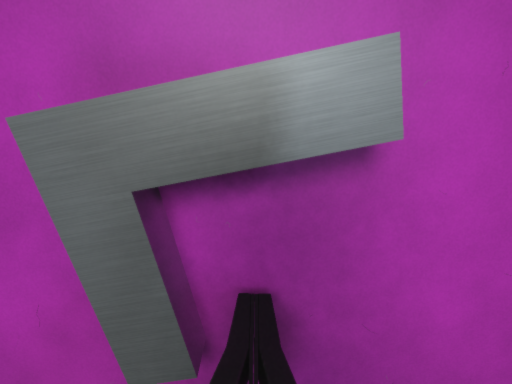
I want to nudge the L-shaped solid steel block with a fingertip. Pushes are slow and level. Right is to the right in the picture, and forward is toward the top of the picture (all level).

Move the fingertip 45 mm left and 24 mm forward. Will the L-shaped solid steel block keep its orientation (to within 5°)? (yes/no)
no

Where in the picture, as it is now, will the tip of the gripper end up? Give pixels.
(129, 252)

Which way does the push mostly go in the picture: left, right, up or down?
left

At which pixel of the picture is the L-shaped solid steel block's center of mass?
(179, 199)

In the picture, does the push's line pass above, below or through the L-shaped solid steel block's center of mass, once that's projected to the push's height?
Below it

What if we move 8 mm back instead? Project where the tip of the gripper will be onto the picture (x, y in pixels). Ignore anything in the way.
(254, 323)

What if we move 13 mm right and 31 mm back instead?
(286, 369)
